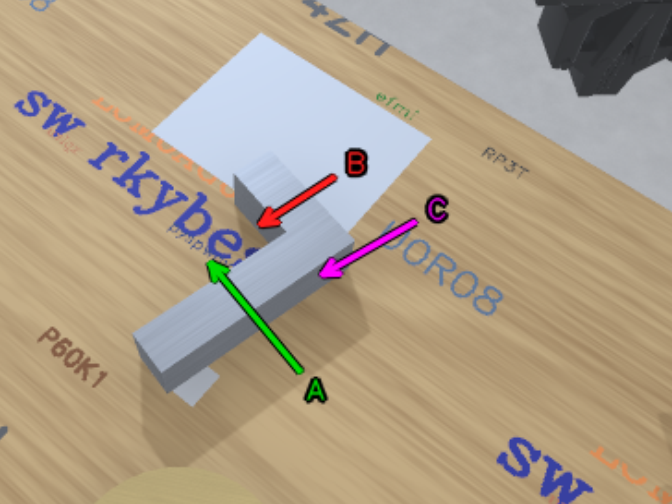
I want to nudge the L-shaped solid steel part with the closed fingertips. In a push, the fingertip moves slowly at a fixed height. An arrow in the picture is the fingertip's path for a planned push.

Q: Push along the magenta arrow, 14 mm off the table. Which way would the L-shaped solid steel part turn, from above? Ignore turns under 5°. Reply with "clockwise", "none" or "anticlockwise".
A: clockwise
